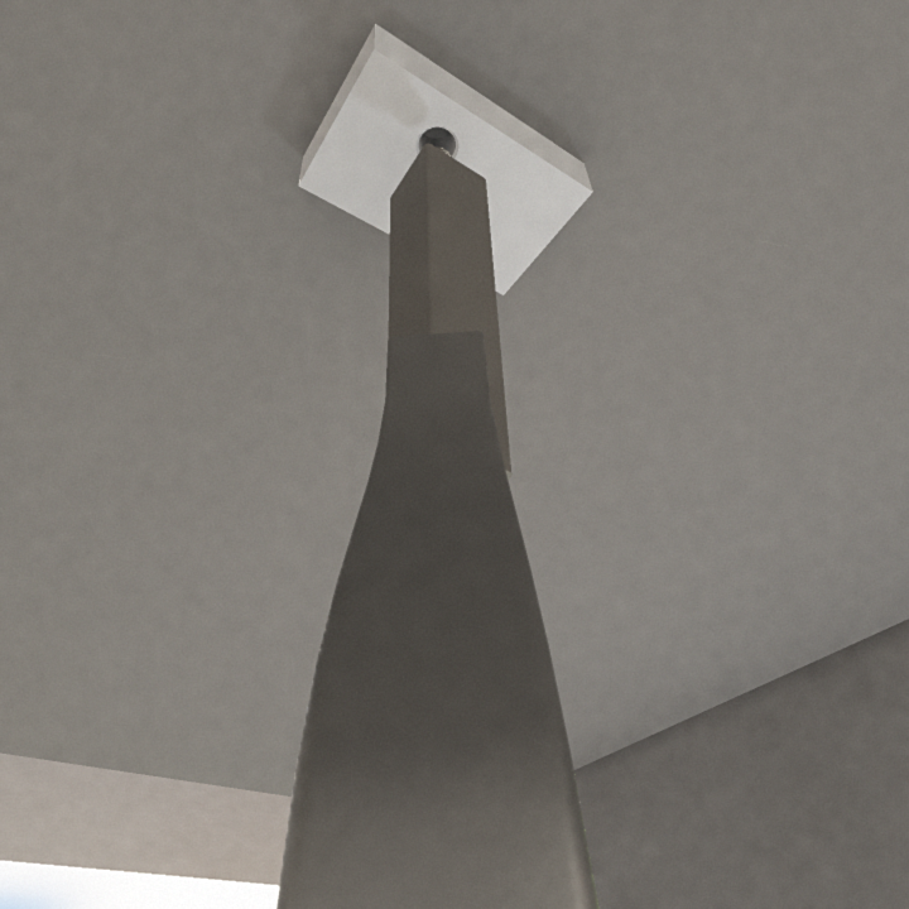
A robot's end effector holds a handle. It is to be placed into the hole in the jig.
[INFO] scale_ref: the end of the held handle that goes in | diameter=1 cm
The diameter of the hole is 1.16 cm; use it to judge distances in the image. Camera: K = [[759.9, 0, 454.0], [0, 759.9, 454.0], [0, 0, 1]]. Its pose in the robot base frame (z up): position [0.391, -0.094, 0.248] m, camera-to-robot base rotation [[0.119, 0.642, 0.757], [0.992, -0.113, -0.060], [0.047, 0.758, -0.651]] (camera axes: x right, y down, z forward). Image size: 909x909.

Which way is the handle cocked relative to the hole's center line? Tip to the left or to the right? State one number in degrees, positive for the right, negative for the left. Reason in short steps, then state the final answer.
Tip at [436, 162]
50 mm back along its center line: [440, 255]
If it were straight, that would be at [443, 262]
The difference has a component of 2.5 px to the left
At about 3.94 px/mm, that's 2.5 / 3.94 = 0.6 mm
Its rear end leans asin(0.6 / 50) = 1° that way, so its tip points to the right
Final answer: 1
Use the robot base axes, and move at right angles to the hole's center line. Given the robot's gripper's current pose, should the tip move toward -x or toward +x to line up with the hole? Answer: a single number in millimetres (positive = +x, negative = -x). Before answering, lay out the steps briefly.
Move to the right ≈ 0.4 mm, along [0.08, 1.00, 0.00]
Move further from the camera ≈ 1.6 mm, along [1.00, -0.08, 0.00]
x: 0.4 × 0.08 + 1.6 × 1.0 = 1.6 mm
Final answer: 1.6
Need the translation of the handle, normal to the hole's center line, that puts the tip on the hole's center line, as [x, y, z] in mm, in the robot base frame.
[1.6, 0.3, 0.0]
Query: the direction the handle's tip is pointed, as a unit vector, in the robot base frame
[0.04, 0.01, -1.00]
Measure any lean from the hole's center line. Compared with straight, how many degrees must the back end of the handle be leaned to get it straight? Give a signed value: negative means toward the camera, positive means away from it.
+2°
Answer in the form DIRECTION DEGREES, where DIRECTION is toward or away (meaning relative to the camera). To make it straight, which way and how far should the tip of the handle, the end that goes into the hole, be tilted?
toward 2
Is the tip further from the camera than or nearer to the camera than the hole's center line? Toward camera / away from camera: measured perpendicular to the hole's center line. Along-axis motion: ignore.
Nearer
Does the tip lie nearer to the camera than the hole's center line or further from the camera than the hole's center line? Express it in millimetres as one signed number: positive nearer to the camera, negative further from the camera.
1.6
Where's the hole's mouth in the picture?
[437, 146]
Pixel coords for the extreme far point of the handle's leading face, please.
[437, 177]
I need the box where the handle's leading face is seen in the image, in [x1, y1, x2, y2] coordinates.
[420, 146, 452, 177]
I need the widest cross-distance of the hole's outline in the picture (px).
37
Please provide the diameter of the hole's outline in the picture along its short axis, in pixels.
36
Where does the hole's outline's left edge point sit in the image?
[418, 147]
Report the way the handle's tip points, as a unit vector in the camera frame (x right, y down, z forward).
[-0.03, -0.73, 0.68]
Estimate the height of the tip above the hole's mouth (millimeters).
12.4
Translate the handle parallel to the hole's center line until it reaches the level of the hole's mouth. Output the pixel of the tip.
[435, 141]
